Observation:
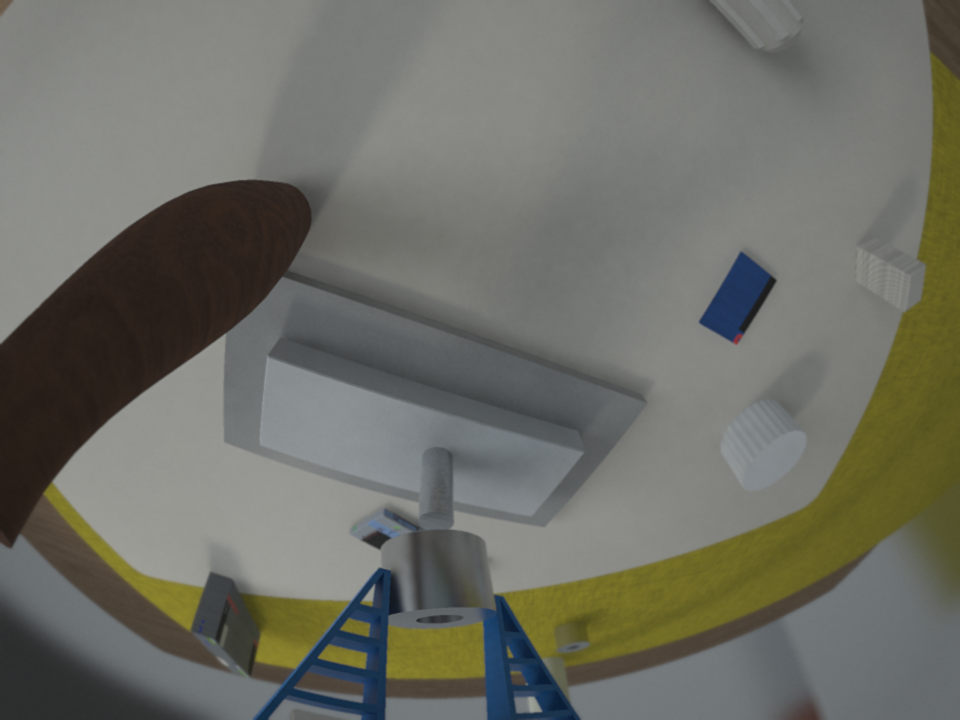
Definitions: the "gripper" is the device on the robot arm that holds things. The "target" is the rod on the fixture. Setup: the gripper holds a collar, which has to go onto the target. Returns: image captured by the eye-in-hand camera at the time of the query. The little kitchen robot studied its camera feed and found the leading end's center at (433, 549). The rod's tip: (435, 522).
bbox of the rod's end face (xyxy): [417, 511, 454, 531]
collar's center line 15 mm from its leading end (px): (438, 600)
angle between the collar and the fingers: 11 deg
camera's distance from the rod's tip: 12.4 cm
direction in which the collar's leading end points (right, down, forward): [-0.13, -0.67, 0.73]
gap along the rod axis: 12.1 mm
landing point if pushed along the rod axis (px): (434, 515)

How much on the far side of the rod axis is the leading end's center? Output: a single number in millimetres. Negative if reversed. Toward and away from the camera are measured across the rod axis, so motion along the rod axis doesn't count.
-3.6

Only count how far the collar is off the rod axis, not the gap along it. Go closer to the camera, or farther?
Farther.

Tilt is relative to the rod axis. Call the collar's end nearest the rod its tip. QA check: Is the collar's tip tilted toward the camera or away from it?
The tip is tilted 10° toward the camera.

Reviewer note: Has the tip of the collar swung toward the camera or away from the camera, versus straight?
The tip has swung 10° toward the camera.
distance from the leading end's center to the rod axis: 3.6 mm
